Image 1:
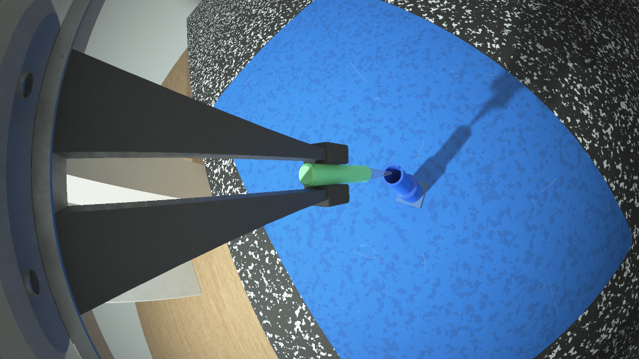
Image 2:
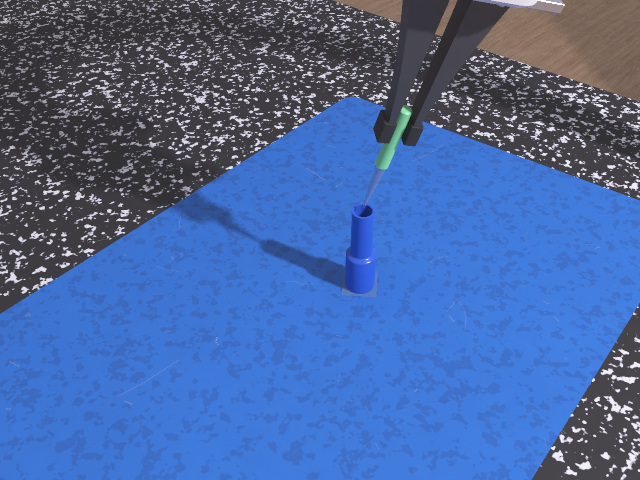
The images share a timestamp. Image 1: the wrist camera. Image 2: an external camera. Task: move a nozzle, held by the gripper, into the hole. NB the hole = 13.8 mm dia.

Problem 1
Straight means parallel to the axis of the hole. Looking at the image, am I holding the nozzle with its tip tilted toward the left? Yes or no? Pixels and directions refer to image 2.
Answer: Yes
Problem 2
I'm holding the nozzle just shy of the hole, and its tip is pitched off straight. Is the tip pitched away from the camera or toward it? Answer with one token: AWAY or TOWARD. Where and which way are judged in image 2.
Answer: AWAY
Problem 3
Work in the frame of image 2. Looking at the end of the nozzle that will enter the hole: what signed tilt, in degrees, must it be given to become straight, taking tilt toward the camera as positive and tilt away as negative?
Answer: 2°
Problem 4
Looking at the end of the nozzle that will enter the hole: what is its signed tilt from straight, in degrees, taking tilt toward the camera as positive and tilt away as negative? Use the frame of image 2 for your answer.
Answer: -2°
